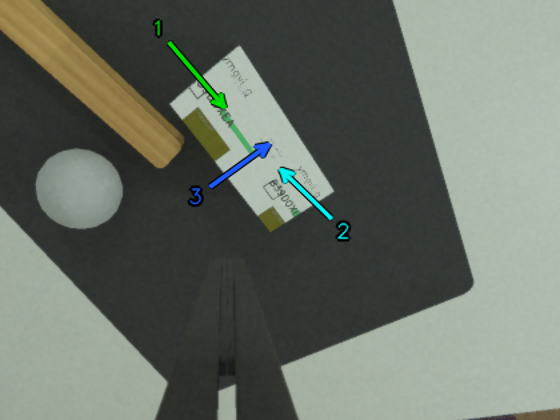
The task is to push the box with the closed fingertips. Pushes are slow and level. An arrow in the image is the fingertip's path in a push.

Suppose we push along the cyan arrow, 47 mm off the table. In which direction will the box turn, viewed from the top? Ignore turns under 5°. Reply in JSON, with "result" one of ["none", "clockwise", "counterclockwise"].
{"result": "none"}
